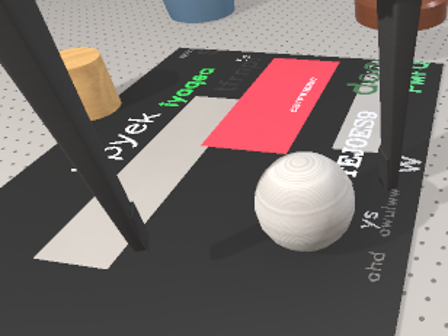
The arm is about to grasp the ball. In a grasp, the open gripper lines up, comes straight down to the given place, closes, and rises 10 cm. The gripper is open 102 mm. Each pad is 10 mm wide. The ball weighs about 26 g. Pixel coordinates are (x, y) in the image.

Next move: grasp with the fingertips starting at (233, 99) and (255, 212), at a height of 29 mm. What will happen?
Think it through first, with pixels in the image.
Way in: a finger hits the ball at (266, 204).
Answer: A finger hits the ball on the way in.
